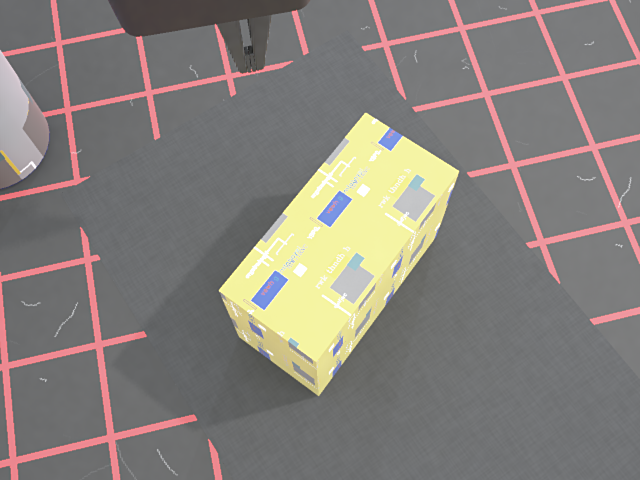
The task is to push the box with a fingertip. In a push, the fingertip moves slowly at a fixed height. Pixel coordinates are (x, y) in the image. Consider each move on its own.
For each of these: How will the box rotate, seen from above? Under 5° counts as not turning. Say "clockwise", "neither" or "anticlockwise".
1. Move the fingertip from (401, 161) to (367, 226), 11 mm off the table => neither
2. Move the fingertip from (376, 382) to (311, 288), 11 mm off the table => clockwise
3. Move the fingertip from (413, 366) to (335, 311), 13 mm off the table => clockwise
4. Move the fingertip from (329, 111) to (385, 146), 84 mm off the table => clockwise
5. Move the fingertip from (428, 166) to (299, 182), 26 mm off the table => anticlockwise
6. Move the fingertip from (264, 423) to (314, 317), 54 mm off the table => neither
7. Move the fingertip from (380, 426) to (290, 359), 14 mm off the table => clockwise
